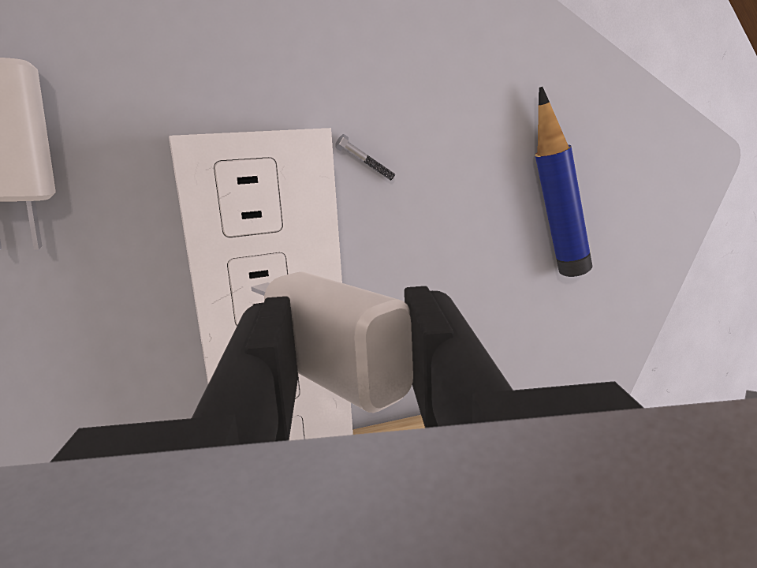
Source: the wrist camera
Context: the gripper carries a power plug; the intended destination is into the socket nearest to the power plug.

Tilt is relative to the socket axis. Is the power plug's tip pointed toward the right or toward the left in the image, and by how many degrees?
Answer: Toward the left, 19°
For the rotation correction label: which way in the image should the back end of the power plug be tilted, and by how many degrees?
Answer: Left, 19°
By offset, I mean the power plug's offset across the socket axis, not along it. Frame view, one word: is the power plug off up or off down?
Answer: up
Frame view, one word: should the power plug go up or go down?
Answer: down
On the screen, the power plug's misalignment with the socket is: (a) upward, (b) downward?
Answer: (a) upward
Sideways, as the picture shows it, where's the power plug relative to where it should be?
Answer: Too far left
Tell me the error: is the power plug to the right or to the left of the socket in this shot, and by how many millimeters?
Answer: To the left, 3.9 millimeters
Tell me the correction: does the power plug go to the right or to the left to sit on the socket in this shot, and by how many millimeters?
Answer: To the right, 3.9 millimeters
